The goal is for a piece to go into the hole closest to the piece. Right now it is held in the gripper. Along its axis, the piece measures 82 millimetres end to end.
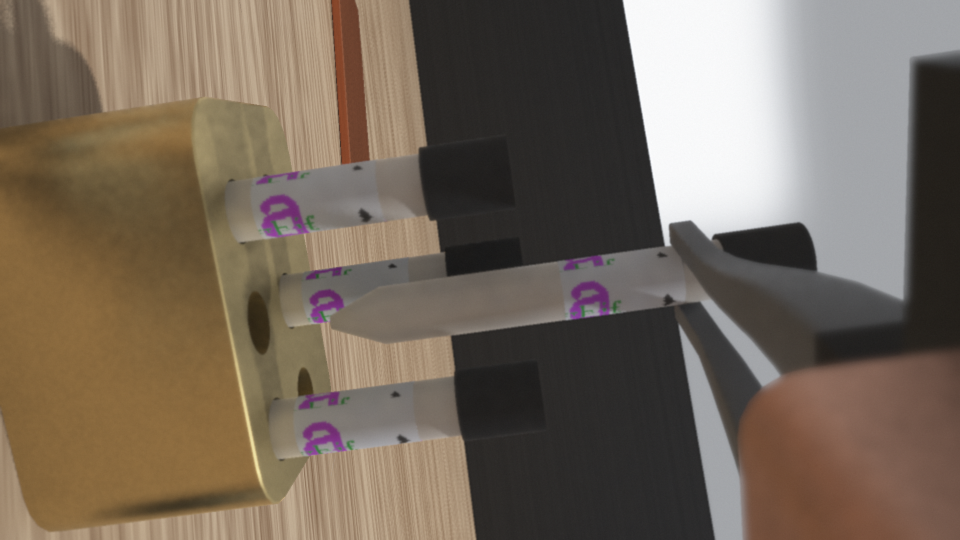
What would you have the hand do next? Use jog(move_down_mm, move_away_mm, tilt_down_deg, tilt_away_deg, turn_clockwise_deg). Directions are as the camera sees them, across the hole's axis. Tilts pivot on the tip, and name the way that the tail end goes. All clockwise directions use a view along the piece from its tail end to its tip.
jog(-1.7, -5.6, 0, 0, 0)
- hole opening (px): [259, 322]
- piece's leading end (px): [331, 322]
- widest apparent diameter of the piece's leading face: 14 px
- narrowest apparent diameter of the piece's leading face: 3 px
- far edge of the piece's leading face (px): [333, 322]
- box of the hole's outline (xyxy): [247, 290, 270, 354]
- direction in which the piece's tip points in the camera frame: [-0.99, 0.14, 0.05]
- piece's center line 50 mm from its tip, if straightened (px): [615, 283]
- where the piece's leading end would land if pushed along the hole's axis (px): [270, 330]
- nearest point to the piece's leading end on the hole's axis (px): [322, 313]
